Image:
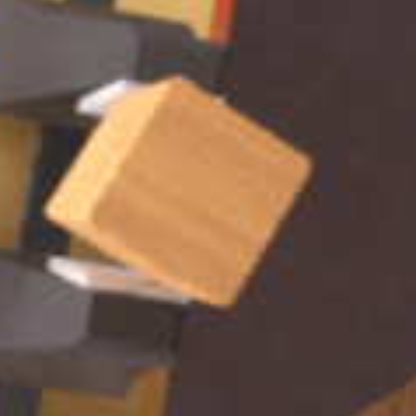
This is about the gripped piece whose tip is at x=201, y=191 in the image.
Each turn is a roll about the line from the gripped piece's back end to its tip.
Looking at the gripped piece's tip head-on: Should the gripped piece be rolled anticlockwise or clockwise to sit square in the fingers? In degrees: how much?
anticlockwise, 22°
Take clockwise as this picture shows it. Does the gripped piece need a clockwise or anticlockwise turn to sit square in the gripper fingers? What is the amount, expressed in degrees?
anticlockwise, 22°
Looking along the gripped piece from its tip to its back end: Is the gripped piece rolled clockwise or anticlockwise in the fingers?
clockwise
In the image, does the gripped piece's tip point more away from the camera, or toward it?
toward
